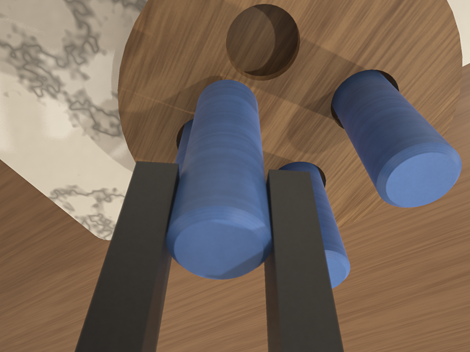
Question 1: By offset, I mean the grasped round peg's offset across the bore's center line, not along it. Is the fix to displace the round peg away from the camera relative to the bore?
No
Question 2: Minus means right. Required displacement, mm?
-14.8 mm
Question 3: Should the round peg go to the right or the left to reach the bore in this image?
The right
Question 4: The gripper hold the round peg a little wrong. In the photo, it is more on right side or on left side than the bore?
Left side
